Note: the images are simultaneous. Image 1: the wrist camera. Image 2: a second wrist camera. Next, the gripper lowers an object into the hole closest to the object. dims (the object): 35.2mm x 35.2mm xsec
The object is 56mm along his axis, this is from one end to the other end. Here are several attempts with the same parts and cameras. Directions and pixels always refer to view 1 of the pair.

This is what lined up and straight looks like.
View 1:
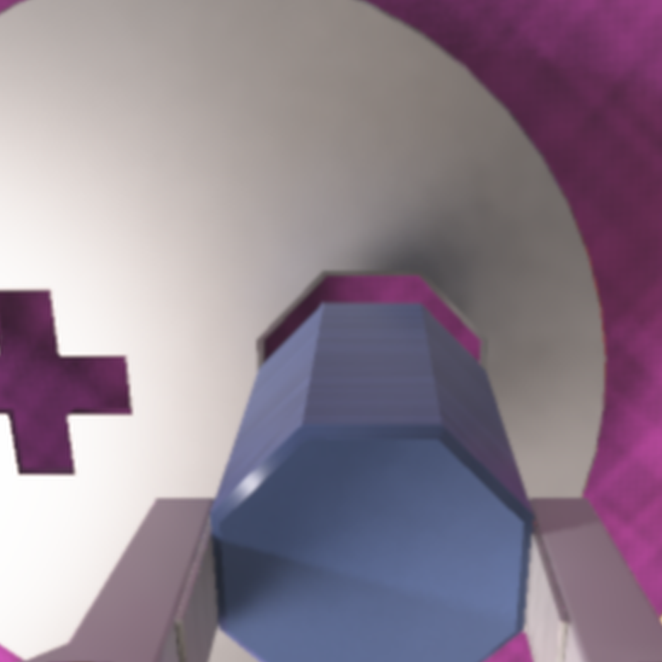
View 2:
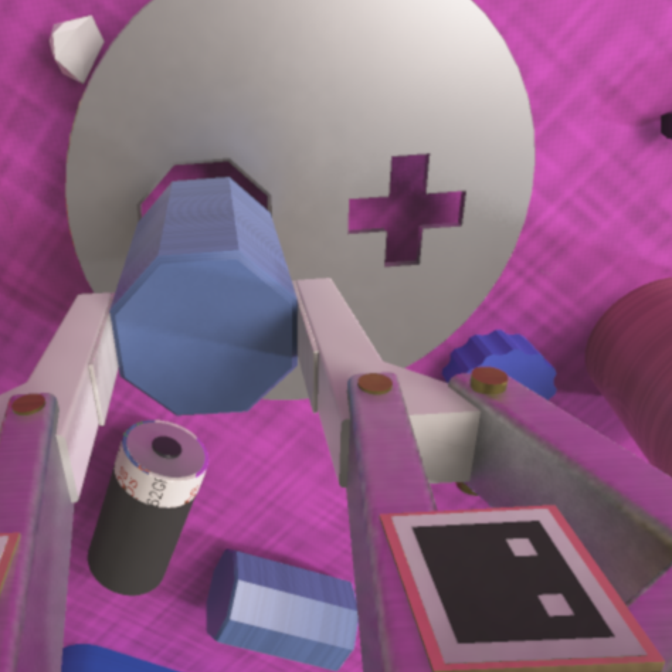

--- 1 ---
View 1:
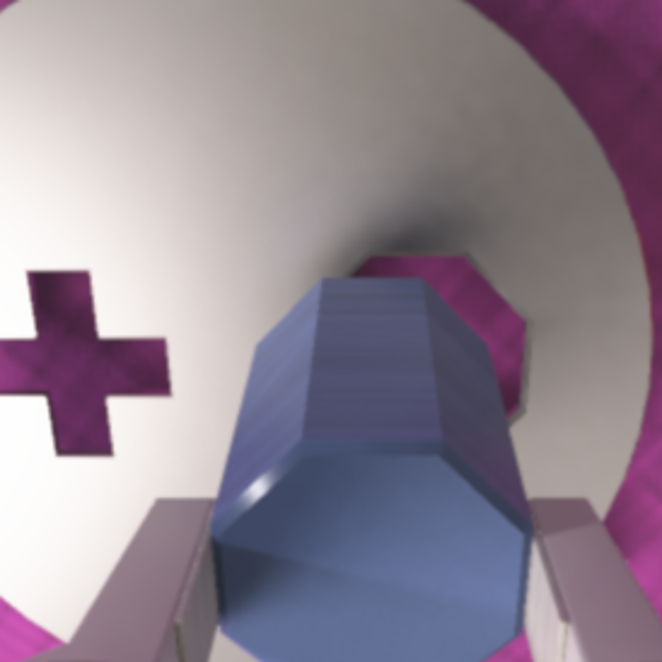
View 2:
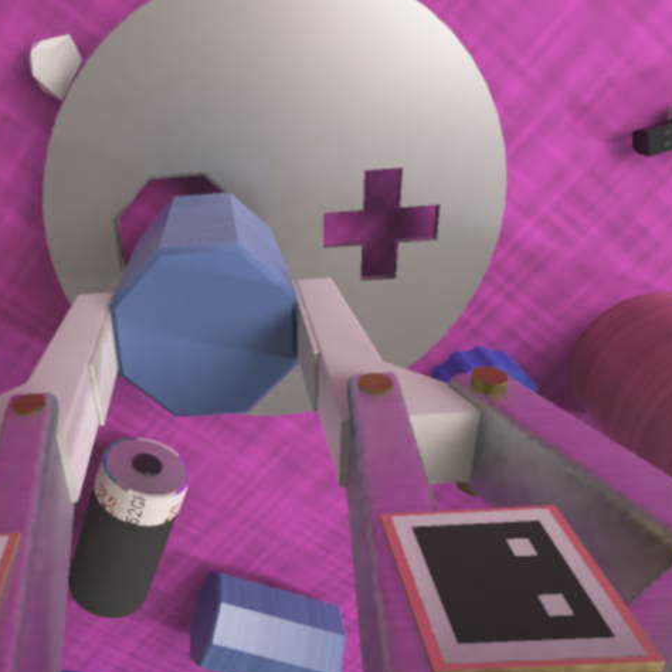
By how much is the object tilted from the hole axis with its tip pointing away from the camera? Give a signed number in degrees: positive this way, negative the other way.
-3

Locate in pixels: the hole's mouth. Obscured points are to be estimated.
(414, 368)

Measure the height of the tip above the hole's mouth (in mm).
12.8 mm

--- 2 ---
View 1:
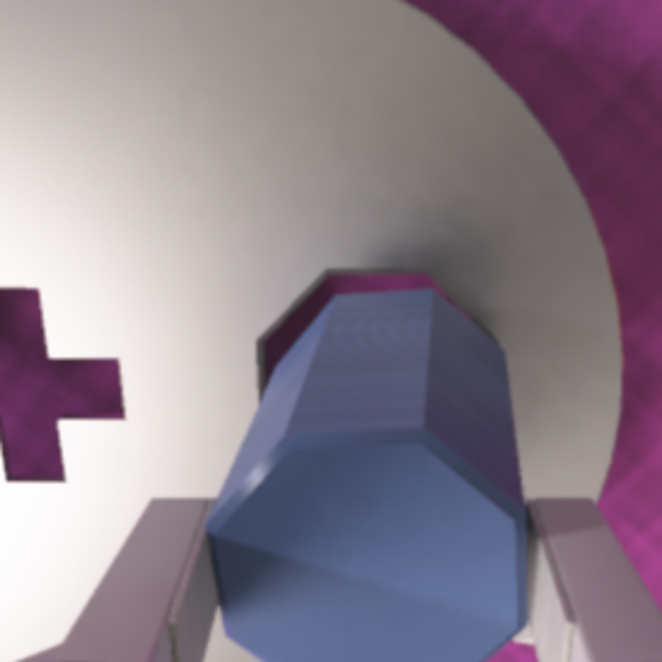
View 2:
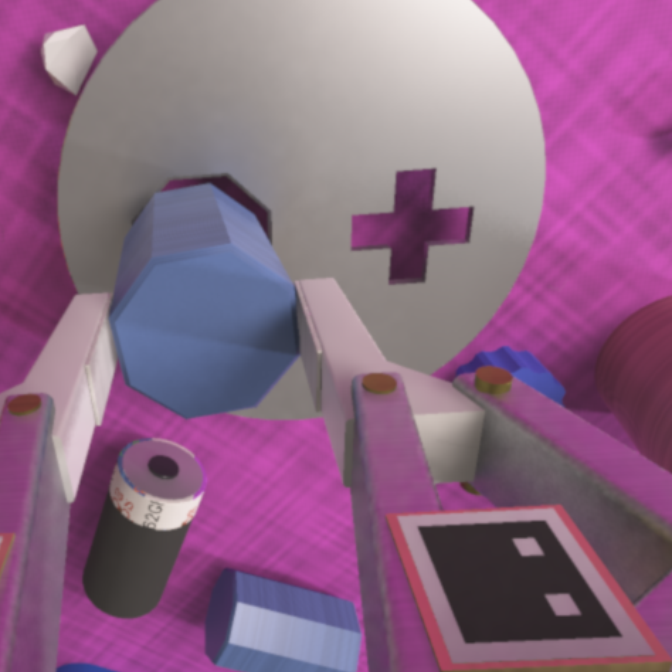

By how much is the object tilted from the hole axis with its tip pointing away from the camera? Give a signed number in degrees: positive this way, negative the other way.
-2

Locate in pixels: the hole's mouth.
(377, 390)

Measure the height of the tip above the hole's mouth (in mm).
5.1 mm

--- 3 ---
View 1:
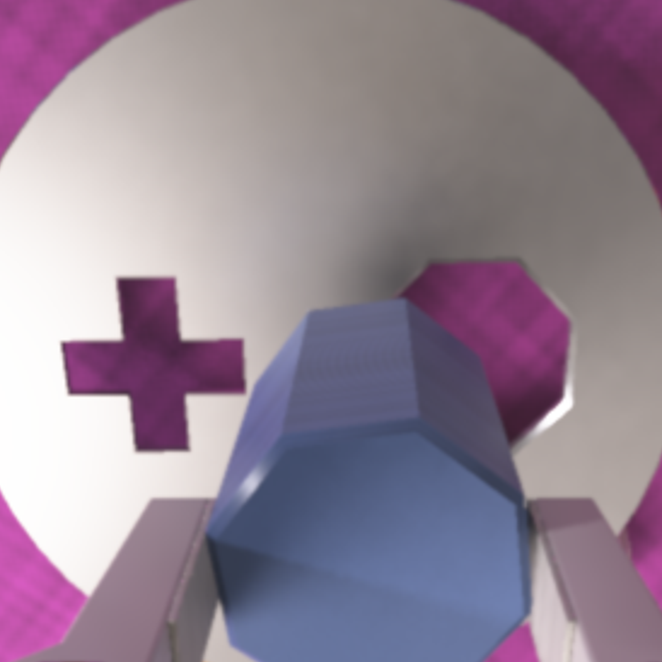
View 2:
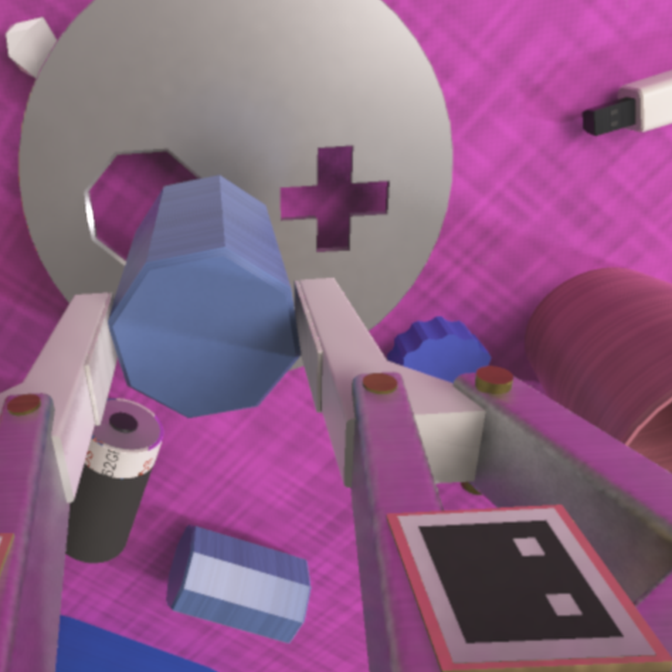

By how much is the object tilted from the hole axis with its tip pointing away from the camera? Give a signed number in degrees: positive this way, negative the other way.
1

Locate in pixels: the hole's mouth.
(469, 365)

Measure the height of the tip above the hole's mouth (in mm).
28.2 mm
